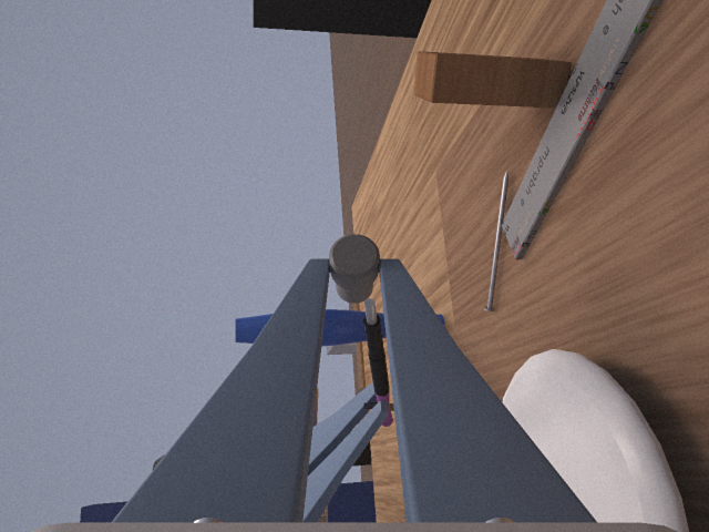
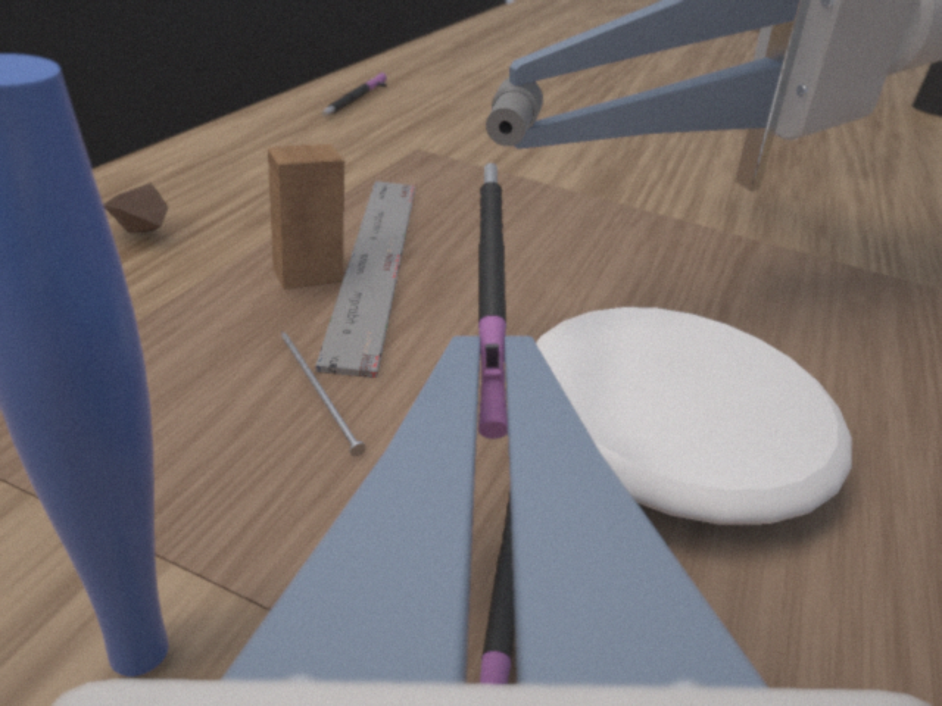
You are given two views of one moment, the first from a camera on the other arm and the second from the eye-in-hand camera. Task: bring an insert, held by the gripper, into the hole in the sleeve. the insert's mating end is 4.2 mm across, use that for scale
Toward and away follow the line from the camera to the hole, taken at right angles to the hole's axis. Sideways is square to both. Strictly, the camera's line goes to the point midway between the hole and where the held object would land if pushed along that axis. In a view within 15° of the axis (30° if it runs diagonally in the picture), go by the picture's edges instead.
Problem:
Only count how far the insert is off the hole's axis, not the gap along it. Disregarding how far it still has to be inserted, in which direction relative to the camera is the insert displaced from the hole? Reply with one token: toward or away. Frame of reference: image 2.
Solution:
away
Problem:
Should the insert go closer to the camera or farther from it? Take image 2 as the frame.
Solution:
Closer
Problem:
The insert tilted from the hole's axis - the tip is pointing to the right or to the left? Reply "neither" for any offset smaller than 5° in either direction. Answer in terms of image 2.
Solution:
Left
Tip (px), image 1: (369, 302)
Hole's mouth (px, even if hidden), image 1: (354, 286)
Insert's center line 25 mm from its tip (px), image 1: (374, 338)
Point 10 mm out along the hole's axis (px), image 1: (354, 297)
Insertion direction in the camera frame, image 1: [0.00, -0.45, -0.89]
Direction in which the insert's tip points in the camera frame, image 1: [-0.11, -0.65, -0.75]
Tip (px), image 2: (490, 168)
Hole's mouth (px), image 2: (505, 127)
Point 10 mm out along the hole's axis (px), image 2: (498, 141)
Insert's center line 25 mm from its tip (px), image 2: (491, 218)
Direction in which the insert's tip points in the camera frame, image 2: [0.01, -0.75, 0.66]
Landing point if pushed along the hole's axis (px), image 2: (502, 143)
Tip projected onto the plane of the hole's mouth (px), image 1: (370, 284)
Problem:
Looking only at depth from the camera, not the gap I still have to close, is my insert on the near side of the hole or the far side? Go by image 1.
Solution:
It's on the far side.
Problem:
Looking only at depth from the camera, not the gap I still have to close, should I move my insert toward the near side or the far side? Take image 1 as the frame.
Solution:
Toward the near side.
